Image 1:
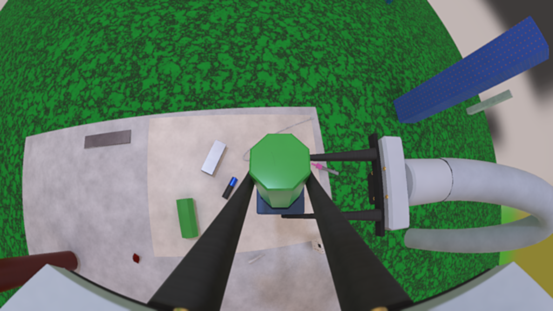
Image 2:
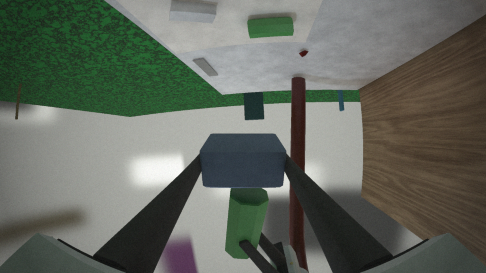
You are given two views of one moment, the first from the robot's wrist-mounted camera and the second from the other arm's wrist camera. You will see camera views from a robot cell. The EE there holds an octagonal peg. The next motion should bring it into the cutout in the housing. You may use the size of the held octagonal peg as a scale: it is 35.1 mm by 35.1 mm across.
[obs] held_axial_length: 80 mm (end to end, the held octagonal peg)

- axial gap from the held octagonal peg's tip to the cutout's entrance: 20 mm
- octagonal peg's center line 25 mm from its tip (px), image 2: x=246, y=213
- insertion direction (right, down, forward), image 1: [0.02, 0.25, 0.97]
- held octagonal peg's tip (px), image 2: x=249, y=193
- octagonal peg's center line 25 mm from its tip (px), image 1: x=279, y=182
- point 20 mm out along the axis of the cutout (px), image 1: x=279, y=188
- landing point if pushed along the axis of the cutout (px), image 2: x=249, y=173
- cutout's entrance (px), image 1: x=279, y=190

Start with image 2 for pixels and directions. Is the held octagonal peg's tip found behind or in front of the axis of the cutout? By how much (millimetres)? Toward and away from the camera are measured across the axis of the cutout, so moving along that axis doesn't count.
0 mm
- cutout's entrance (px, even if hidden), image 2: x=248, y=173

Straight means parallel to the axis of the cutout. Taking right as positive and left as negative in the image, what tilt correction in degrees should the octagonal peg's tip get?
-6.3°
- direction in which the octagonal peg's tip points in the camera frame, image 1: [0.02, 0.36, 0.93]
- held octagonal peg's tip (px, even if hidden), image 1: x=280, y=188
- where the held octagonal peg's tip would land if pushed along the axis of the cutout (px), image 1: x=280, y=190
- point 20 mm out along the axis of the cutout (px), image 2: x=248, y=192
